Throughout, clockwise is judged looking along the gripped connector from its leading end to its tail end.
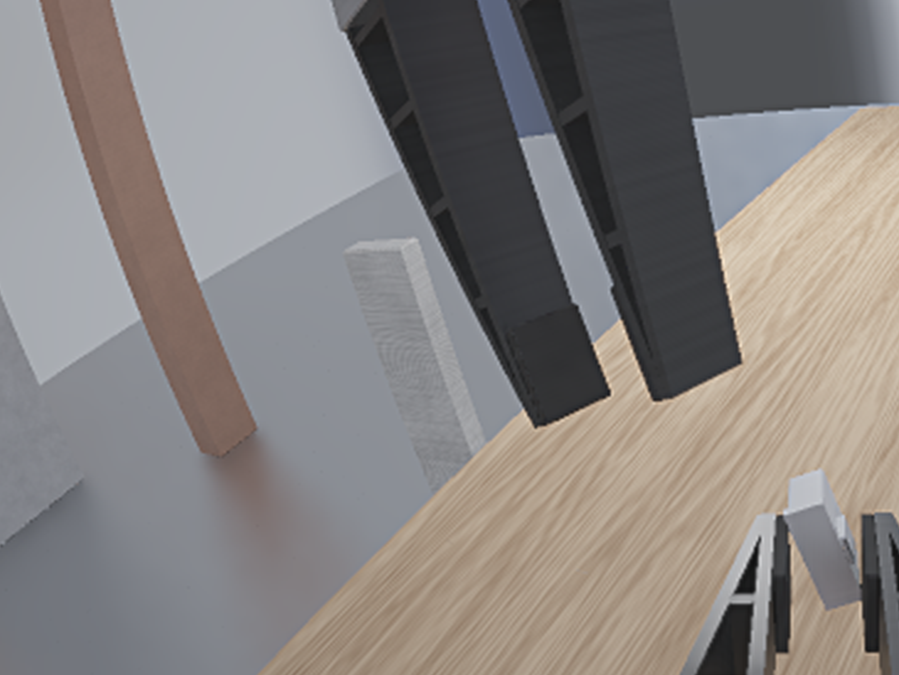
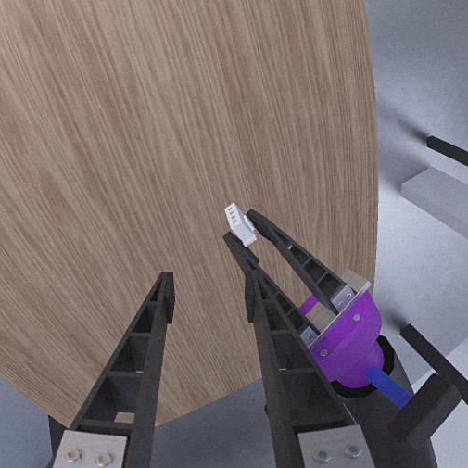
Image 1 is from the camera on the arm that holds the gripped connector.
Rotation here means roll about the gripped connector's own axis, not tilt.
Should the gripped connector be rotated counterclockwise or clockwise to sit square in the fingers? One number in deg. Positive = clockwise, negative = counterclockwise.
-19
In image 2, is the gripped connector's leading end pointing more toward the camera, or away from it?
toward
